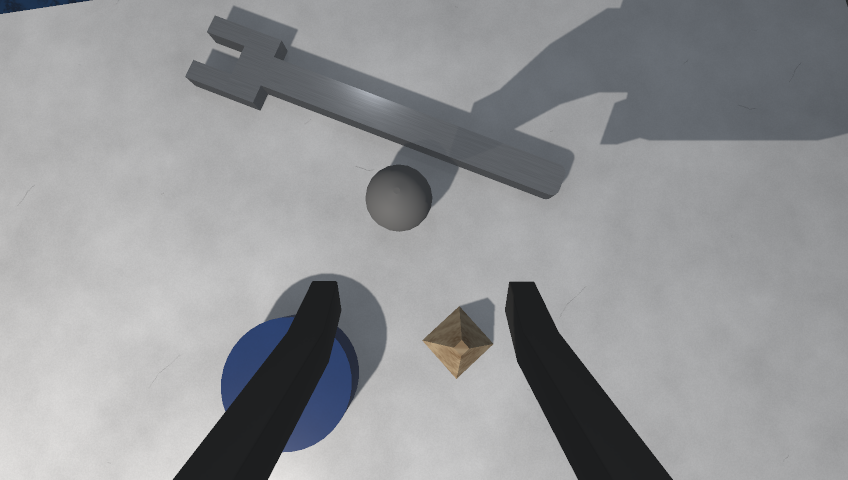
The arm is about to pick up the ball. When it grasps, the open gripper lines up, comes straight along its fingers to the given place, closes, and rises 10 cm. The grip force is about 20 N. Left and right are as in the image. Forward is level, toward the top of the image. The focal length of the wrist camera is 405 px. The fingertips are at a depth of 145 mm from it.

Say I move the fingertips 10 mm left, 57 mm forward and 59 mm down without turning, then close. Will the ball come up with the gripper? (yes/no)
yes

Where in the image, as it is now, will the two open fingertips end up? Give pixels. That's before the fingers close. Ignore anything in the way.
[346, 183] and [462, 183]

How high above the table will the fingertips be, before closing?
27 mm

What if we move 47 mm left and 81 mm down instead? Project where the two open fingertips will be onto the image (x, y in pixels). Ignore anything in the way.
[284, 292] and [392, 292]

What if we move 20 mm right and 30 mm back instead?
[394, 382] and [565, 382]

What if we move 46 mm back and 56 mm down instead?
[361, 390] and [485, 390]

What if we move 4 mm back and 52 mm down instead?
[361, 301] and [485, 301]

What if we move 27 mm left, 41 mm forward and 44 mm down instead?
[304, 207] and [429, 207]

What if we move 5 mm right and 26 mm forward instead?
[355, 226] and [519, 226]

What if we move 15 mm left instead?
[297, 296] and [465, 296]

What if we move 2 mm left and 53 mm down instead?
[357, 293] and [480, 293]
